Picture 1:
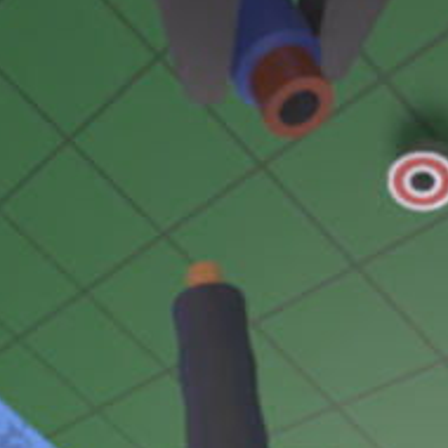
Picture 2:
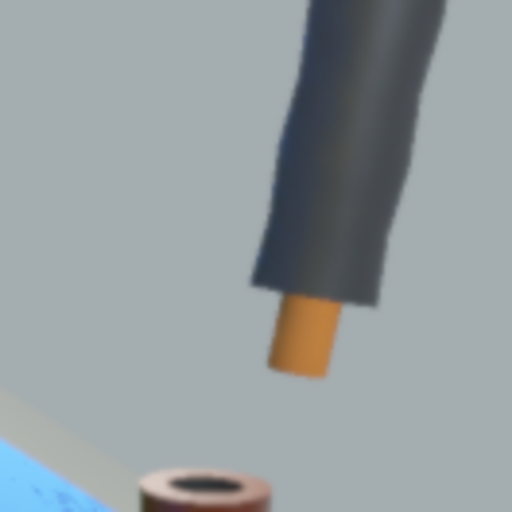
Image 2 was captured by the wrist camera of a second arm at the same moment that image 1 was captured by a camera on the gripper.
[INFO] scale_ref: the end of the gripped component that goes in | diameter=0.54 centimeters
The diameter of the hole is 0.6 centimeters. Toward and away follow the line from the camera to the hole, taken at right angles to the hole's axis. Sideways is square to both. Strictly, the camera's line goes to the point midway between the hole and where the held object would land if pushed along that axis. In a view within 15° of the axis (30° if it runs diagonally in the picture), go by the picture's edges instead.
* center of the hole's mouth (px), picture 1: [299, 108]
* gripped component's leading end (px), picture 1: [203, 272]
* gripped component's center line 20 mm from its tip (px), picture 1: [217, 374]
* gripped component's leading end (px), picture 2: [295, 372]
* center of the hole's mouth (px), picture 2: [205, 485]
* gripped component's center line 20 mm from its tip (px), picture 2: [345, 148]
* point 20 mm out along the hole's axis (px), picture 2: [221, 219]
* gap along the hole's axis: 3.8 mm
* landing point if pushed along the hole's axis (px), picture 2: [292, 413]
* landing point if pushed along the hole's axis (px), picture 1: [197, 256]

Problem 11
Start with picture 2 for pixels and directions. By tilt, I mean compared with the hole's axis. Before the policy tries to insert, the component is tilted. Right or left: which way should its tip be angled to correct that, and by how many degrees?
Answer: Right, 8 degrees

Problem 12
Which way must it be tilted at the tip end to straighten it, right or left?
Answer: right

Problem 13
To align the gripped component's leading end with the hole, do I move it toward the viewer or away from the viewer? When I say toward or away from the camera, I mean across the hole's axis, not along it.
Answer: toward

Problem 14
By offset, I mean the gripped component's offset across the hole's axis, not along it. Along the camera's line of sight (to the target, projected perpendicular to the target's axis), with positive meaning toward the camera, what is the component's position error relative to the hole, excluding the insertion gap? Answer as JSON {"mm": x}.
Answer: {"mm": -27.9}

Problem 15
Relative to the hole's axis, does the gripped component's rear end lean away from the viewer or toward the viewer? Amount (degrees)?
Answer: 5° away

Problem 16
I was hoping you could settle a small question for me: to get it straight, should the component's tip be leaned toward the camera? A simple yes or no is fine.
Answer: No

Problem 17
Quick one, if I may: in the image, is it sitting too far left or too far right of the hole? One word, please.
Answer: right

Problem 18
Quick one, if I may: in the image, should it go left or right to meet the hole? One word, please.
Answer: left

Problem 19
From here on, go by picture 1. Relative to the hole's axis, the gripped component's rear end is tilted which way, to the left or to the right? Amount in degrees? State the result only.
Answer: 10° left

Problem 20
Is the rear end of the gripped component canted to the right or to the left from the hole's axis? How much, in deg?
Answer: 10° left
